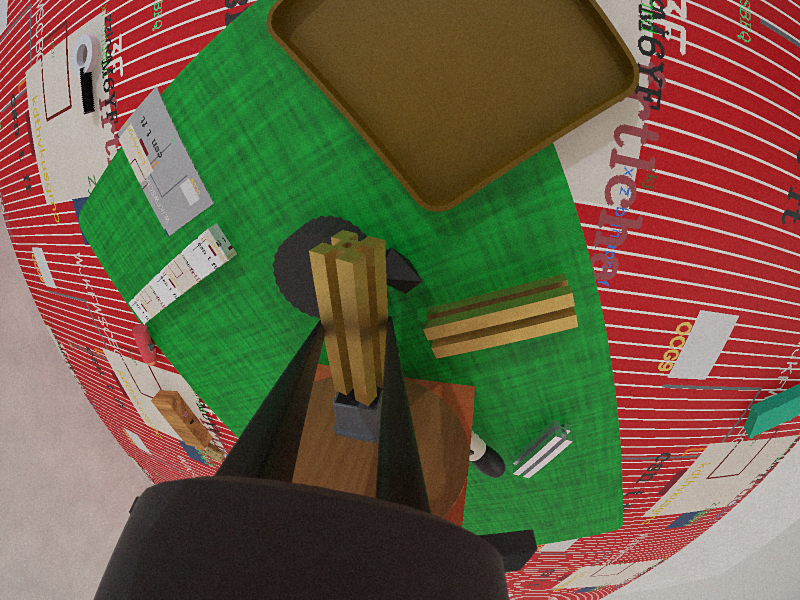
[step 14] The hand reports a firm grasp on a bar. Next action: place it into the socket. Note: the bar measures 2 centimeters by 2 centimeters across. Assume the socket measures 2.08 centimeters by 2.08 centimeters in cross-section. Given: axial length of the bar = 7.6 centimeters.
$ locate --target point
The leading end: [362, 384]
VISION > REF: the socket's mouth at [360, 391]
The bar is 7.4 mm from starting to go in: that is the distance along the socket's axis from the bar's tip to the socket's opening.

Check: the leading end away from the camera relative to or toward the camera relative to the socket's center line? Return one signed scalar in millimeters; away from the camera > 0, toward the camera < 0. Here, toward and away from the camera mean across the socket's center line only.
-2.6
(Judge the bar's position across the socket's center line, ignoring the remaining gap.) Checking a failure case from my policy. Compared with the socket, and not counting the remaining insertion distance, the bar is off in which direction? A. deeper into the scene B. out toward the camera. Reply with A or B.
B
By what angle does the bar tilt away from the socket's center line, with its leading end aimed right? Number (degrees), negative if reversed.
1.4
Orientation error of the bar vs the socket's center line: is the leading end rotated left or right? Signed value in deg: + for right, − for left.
1.4
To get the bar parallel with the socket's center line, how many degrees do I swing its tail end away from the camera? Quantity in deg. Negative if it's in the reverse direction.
3.3
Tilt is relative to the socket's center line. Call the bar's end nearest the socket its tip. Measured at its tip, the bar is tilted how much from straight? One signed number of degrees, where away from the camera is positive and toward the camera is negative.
+3.3°
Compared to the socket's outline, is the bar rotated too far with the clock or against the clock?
with
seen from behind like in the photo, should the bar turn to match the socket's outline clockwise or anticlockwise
anticlockwise
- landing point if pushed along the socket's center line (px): [363, 394]
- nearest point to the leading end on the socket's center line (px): [359, 381]
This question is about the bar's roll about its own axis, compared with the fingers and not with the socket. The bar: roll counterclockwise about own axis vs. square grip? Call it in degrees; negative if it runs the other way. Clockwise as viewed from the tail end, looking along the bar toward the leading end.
-30.3
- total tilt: 3.6°
